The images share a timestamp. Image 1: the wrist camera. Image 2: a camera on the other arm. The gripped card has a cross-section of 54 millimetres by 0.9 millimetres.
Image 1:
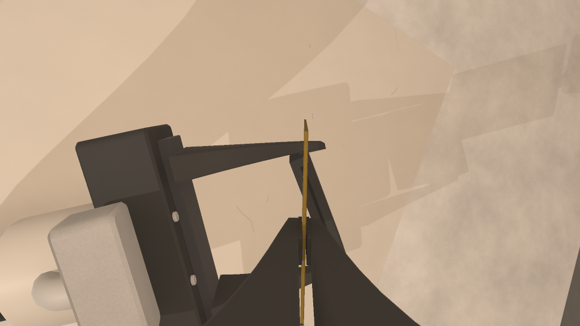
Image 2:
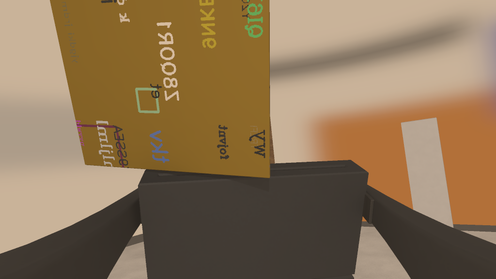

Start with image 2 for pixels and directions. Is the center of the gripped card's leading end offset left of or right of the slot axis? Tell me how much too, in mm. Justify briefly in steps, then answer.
Tip at [171, 170], slot at [256, 170]
Gap along the axis ≈ 1.3 mm
Pushed straight in, it lands at [171, 175]
Its miss has a component of 85.4 px left
Scale that way ≈ 3.6 px/mm
Offset = 85.4 / 3.6 = 23.7 mm
So: 23.7 mm left
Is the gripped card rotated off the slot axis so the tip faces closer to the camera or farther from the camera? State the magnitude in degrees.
1 degree farther
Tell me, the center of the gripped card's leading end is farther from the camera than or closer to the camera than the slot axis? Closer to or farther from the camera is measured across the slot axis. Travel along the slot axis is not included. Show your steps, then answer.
Image 2: tip at [171, 170], slot at [256, 170]
Image 1: tip at [303, 174], slot at [320, 215]
Let g be the gap along the axis, d the offset away from image 2's camera, and s the offset to the right in image 2
s ≈ -23.7 mm
In image 2 it looks -0.7 mm out along the axis: 0.92 g + 0.38 d + 0.06 s = -0.7
In image 1 it looks -3.3 mm across the axis (right is positive): 1.0 d + 0.08 s = -3.3
Solving: g = 1.4 mm, d = -1.4 mm
So: Closer
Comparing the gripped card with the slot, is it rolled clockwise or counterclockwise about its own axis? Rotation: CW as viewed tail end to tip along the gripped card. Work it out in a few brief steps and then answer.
Across its tip, its midline runs from [90, 164] to [264, 177]
Matched to the slot, that would run from [70, 179] to [263, 162]
So it's rolled about 22° clockwise
So: Clockwise
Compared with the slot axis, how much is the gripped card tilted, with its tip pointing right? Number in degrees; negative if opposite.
2
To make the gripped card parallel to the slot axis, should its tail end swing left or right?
Right
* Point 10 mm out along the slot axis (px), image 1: [322, 222]
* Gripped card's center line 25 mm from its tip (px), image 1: [303, 185]
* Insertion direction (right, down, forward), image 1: [0.01, -0.19, 0.98]
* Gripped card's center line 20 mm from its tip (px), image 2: [162, 97]
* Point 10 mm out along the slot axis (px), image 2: [257, 136]
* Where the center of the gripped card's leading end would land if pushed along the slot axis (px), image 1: [303, 173]
